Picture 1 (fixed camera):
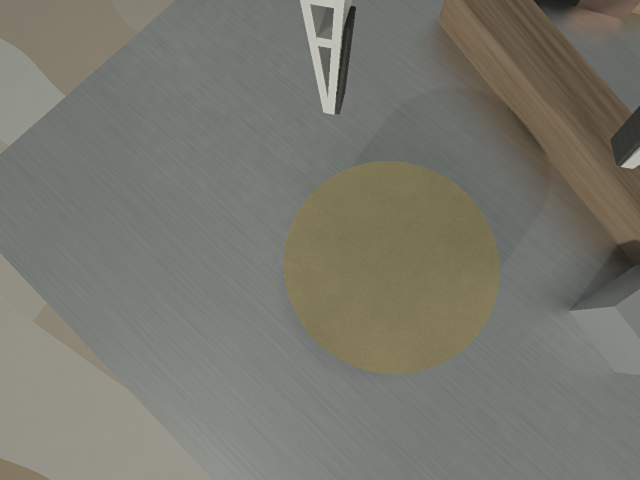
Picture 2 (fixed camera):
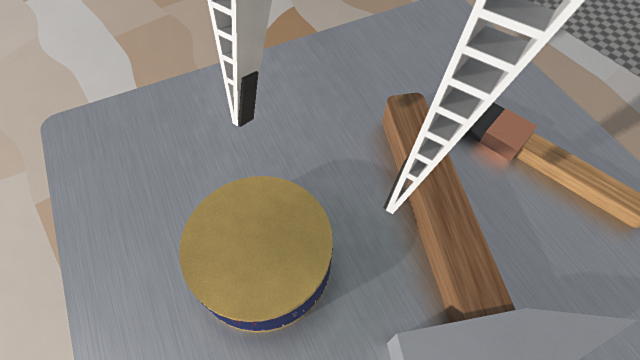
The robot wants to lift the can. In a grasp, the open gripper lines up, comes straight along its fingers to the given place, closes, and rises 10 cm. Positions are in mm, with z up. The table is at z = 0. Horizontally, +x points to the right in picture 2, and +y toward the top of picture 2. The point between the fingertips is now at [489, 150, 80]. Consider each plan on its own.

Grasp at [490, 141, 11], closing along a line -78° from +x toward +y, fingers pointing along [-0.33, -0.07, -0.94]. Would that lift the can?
No.

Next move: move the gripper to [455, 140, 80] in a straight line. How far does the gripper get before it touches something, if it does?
All the way

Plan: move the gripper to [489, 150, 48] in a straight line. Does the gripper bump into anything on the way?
No

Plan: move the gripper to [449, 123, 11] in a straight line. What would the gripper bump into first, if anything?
The can
